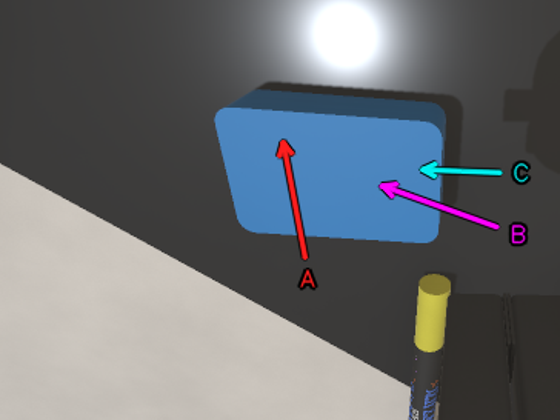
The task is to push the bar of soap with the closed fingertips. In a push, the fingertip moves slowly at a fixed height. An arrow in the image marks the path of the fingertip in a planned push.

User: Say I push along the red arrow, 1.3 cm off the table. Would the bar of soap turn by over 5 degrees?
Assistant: Yes
